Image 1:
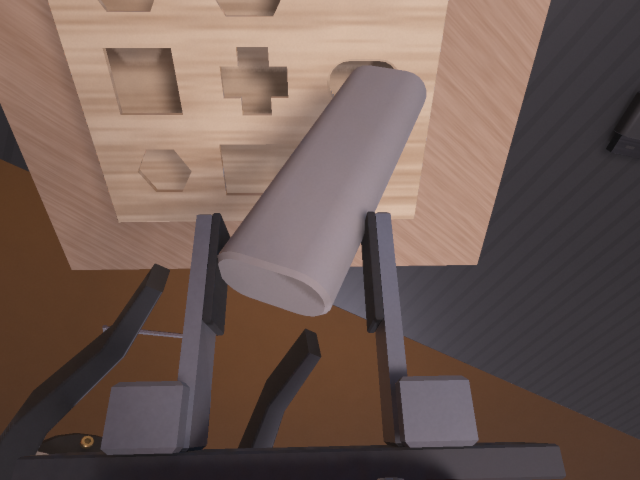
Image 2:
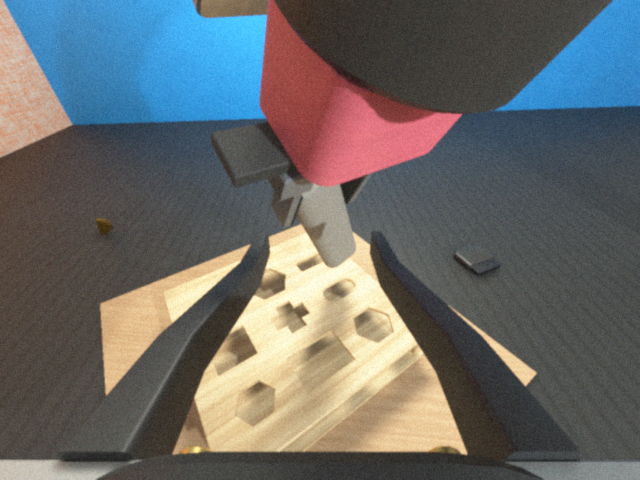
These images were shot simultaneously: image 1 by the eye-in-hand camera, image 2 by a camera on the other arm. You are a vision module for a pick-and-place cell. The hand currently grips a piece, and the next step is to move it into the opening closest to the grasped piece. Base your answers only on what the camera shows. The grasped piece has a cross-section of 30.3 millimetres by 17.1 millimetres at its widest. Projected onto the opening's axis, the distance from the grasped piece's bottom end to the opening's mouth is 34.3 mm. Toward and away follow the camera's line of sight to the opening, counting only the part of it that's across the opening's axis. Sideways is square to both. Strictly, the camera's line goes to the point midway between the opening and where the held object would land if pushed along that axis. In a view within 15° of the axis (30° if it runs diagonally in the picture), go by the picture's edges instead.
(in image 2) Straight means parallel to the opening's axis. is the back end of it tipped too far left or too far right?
left

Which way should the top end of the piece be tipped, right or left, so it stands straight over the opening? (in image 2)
It should be tipped right.

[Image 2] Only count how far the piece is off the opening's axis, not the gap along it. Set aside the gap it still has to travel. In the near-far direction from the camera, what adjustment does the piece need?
Move it nearer the camera.

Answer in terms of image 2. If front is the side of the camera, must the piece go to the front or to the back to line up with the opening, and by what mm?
To the front, 8 mm.

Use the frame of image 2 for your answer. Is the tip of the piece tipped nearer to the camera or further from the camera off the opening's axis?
Further

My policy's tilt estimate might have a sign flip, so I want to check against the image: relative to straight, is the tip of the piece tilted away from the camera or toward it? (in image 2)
The tip is tilted away from the camera.

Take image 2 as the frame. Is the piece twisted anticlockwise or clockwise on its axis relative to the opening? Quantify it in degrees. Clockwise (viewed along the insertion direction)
0°

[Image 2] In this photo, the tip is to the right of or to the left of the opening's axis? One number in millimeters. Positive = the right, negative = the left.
-1

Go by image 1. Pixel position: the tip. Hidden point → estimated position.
(386, 88)

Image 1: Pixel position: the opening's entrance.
(363, 82)

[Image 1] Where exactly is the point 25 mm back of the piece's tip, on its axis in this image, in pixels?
(366, 124)

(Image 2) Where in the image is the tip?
(339, 253)

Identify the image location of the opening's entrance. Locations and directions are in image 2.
(339, 289)

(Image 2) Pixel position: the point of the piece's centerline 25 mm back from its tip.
(334, 240)

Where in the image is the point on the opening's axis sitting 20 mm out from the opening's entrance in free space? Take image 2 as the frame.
(339, 272)

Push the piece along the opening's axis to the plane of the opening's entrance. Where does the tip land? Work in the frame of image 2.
(338, 282)

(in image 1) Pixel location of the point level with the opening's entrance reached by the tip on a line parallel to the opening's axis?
(374, 67)

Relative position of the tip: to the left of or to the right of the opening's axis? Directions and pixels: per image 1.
Right

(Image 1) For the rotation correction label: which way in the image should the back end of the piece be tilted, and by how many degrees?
Right, 28°
